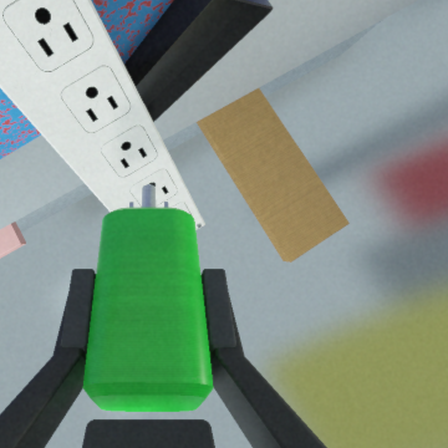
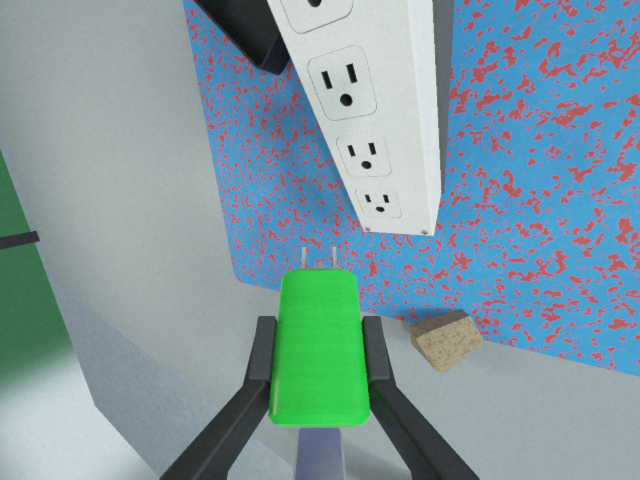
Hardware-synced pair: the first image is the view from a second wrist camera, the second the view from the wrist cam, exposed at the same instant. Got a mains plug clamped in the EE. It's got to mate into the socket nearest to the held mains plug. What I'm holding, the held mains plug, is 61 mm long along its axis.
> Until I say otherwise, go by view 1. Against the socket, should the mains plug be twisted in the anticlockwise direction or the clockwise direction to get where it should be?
anticlockwise

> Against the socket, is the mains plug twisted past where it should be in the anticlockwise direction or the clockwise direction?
clockwise

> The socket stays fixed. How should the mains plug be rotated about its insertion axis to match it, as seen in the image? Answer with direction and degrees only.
counterclockwise 22 degrees

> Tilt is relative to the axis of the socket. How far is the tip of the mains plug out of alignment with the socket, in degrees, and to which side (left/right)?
22 degrees, right

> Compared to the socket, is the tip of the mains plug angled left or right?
Right.

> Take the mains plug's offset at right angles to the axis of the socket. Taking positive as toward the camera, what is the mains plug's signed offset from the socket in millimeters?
-3.5 mm
